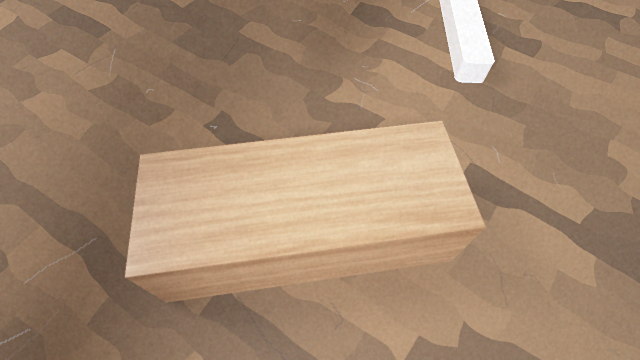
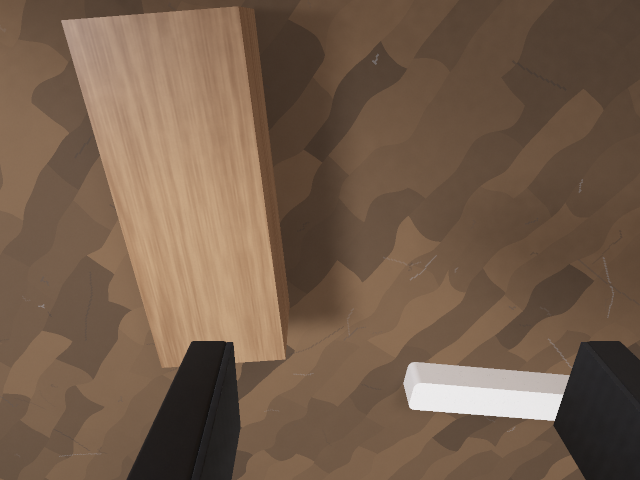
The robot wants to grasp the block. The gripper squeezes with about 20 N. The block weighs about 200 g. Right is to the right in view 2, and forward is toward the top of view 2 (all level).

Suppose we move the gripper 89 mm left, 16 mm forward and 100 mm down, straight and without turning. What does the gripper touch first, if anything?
The block
